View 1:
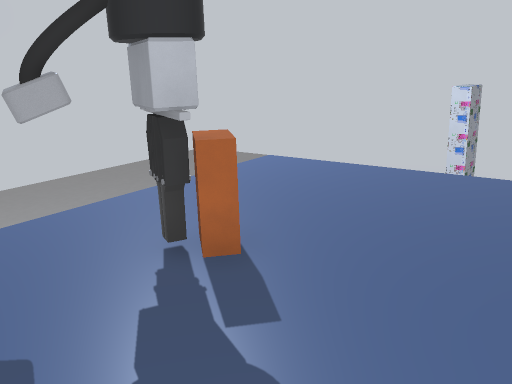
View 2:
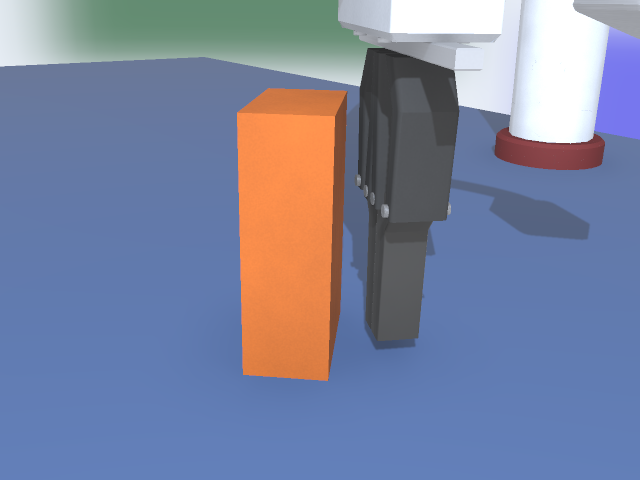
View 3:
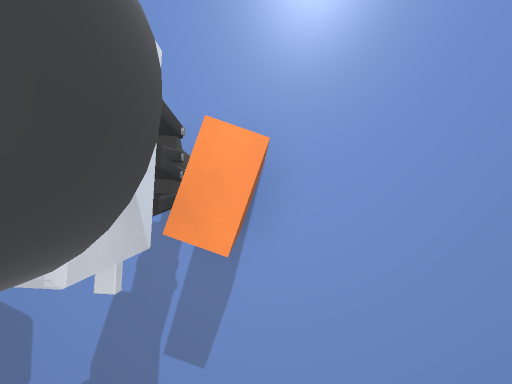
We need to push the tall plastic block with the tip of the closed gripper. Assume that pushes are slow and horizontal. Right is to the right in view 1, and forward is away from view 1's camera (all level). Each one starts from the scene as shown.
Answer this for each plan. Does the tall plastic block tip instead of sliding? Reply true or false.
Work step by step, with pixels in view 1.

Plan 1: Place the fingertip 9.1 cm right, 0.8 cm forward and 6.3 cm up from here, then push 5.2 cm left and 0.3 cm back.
Center of mass: (215, 190)
Path: (276, 162) to (216, 164)
The push is 7.2 cm up, and the edge of the base is 1.7 cm past the center of mass.
Tipping takes table friction over about 0.2, and most tables have more.
Answer: true

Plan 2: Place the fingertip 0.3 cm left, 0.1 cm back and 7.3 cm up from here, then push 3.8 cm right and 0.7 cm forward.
Center of mass: (215, 190)
Path: (163, 155) to (210, 152)
The push is 8.2 cm up, and the edge of the base is 1.6 cm past the center of mass.
Tipping takes table friction over about 0.2, and most tables have more.
Answer: true
